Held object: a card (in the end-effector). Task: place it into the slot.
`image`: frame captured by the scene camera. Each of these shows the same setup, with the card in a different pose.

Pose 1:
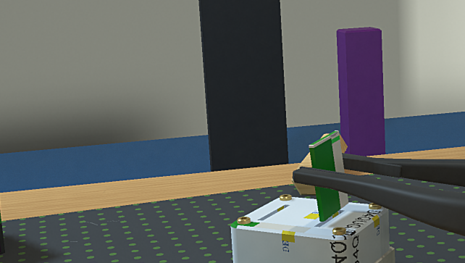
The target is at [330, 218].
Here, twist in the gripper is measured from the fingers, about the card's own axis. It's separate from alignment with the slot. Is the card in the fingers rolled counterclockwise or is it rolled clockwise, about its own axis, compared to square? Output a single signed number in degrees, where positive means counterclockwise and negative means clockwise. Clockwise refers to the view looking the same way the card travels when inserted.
0
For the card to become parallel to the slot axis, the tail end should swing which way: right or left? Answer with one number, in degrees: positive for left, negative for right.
-5
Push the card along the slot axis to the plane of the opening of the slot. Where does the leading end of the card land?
[334, 218]
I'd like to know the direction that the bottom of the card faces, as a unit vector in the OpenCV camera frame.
[0.14, 0.97, 0.18]
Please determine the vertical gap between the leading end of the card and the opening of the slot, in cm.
0.28 cm

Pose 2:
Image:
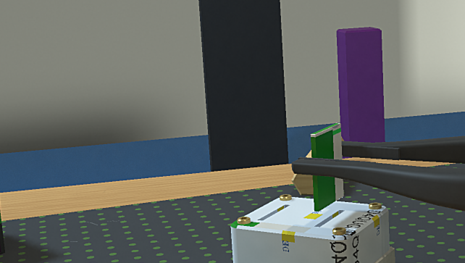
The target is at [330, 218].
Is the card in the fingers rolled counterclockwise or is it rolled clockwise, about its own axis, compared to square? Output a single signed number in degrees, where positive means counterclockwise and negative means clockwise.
0
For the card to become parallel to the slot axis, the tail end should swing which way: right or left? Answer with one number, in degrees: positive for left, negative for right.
0
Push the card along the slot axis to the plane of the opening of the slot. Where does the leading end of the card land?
[330, 218]
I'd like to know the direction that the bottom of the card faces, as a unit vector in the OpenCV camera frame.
[0.05, 0.98, 0.18]
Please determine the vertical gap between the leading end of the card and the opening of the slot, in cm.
0.62 cm

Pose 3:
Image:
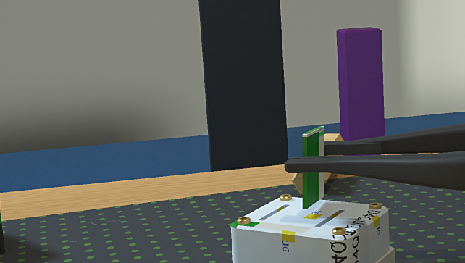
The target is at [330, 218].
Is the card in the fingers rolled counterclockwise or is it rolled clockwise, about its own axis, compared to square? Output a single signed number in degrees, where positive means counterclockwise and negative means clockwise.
0
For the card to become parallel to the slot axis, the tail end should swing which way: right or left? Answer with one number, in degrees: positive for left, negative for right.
3
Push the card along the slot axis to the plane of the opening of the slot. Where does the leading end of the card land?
[313, 209]
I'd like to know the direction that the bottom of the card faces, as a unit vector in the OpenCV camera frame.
[0.00, 0.99, 0.14]
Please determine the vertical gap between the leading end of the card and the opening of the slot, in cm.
0.28 cm

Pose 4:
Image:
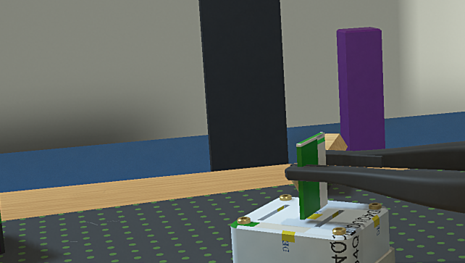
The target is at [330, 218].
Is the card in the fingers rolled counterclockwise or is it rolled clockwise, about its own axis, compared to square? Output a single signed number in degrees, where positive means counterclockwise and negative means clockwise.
-3
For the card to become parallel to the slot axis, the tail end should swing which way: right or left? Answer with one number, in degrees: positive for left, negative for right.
0
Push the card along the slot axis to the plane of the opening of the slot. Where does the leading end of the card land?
[314, 215]
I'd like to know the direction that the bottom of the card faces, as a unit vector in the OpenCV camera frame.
[0.05, 0.98, 0.18]
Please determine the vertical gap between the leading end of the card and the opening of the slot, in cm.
0.15 cm

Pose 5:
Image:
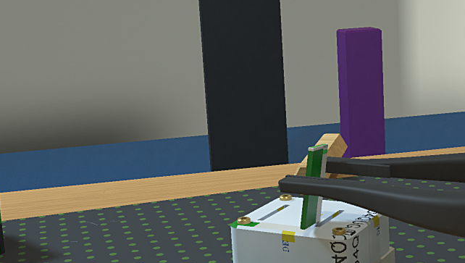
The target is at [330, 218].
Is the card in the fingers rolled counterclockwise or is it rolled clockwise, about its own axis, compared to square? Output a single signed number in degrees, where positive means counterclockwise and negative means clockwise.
12
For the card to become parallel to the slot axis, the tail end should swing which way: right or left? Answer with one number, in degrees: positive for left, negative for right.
9
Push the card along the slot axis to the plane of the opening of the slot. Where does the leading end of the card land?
[310, 229]
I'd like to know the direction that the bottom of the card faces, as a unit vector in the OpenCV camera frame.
[-0.10, 0.99, 0.07]
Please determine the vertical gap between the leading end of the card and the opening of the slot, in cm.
0.20 cm

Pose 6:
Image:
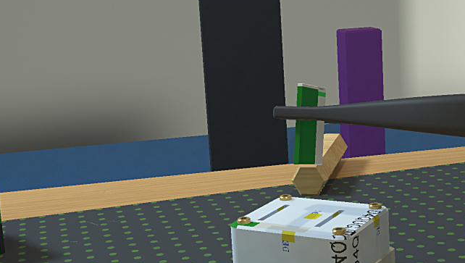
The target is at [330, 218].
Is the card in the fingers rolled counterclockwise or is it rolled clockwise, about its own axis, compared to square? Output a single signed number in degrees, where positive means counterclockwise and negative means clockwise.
5
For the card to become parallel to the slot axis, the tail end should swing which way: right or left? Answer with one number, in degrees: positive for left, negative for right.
5
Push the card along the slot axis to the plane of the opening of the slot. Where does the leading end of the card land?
[311, 223]
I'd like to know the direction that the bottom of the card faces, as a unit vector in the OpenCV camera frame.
[-0.05, 1.00, -0.03]
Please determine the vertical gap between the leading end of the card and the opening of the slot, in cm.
2.48 cm

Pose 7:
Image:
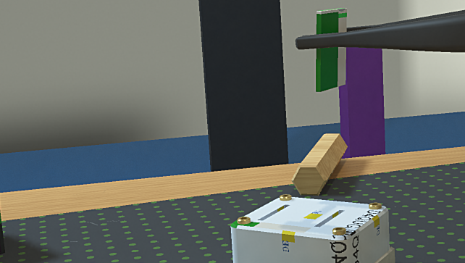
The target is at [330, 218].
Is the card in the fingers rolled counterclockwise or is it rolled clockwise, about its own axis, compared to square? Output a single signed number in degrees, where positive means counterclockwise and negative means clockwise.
0
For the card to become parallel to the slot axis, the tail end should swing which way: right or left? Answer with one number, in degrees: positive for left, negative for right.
3
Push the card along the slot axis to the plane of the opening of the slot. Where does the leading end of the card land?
[336, 215]
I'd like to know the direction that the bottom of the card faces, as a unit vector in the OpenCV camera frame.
[0.00, 0.98, 0.19]
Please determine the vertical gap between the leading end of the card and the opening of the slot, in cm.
5.43 cm

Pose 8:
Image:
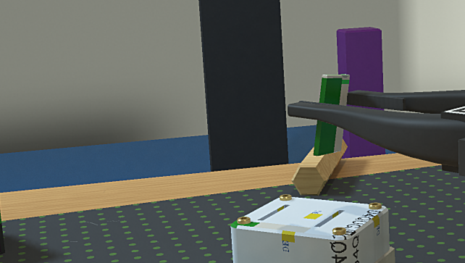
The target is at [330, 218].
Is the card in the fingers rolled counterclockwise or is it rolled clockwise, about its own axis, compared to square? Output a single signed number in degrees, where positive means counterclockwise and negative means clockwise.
21
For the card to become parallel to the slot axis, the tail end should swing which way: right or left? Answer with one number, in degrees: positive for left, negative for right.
9
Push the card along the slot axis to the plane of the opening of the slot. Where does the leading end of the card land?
[330, 222]
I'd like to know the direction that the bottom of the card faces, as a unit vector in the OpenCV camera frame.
[-0.11, 0.99, 0.11]
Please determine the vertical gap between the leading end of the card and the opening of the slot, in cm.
2.90 cm
